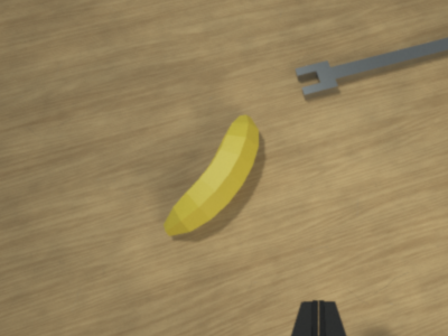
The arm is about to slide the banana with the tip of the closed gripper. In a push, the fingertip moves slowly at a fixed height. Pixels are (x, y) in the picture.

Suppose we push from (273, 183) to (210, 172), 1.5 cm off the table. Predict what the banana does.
It slides along with almost no turn.
